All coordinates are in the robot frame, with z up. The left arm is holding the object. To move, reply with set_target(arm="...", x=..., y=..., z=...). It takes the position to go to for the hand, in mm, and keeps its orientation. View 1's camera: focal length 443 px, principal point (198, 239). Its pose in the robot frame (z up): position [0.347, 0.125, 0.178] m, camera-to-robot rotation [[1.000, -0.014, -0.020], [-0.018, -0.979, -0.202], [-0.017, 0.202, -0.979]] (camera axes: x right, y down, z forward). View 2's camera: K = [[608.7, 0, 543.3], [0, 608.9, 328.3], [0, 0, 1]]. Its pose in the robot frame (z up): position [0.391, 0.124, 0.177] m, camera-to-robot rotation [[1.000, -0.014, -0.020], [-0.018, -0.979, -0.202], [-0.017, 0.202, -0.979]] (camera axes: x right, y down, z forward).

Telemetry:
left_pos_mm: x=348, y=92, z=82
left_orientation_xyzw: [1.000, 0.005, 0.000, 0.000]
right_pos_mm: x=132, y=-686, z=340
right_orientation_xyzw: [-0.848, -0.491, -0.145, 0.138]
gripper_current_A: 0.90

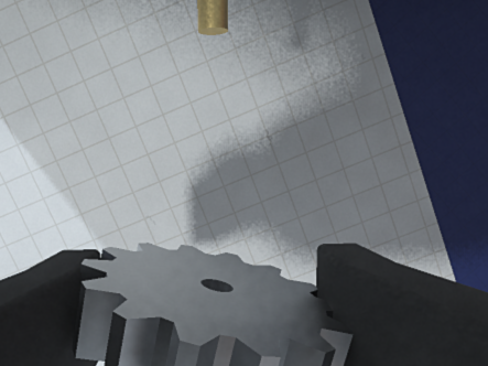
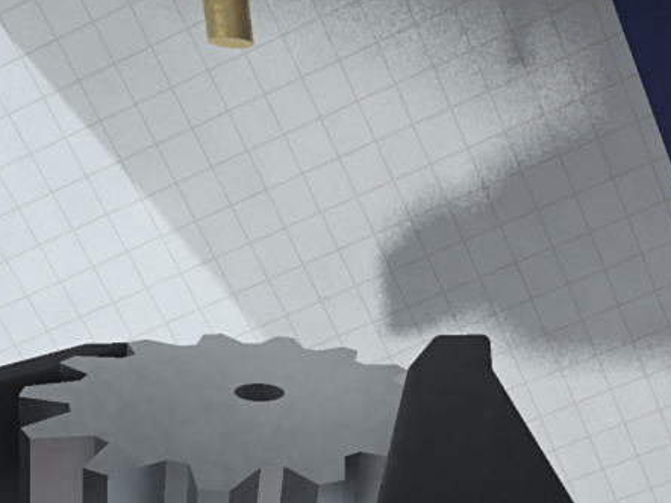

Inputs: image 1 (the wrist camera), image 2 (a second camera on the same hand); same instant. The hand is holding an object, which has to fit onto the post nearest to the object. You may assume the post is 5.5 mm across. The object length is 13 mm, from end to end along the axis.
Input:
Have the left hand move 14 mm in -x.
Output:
set_target(arm="left", x=334, y=92, z=82)
